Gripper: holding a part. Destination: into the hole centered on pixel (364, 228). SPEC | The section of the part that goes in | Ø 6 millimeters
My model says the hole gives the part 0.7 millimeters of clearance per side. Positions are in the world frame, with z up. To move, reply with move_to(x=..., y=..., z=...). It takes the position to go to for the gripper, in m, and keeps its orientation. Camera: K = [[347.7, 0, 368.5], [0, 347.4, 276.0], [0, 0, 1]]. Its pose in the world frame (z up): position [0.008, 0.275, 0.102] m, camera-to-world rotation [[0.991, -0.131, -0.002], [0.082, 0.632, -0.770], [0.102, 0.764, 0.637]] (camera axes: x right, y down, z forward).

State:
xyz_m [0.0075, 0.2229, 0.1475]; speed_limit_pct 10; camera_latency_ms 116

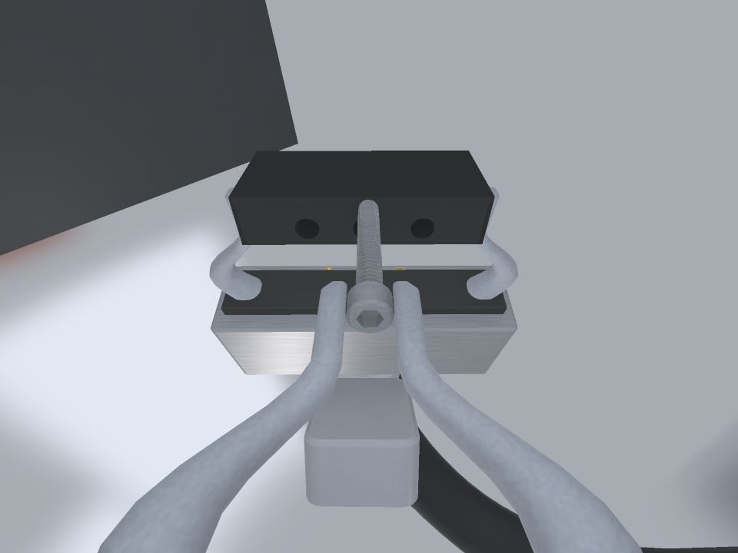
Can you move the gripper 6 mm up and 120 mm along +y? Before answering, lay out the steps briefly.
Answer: Now at [0.0075, 0.2229, 0.1475]
Move by [0.0000, 0.1200, 0.0060]
x: 0.0075 + 0.0000 = 0.0075
y: 0.2229 + 0.1200 = 0.3429
z: 0.1475 + 0.0060 = 0.1535
=> move_to(x=0.0075, y=0.3429, z=0.1535)
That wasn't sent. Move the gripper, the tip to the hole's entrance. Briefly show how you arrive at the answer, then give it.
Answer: Now at [0.0075, 0.2229, 0.1475]
Move by [-0.0018, -0.0006, 0.0070]
x: 0.0075 - 0.0018 = 0.0057
y: 0.2229 - 0.0006 = 0.2223
z: 0.1475 + 0.0070 = 0.1545
=> move_to(x=0.0057, y=0.2223, z=0.1545)
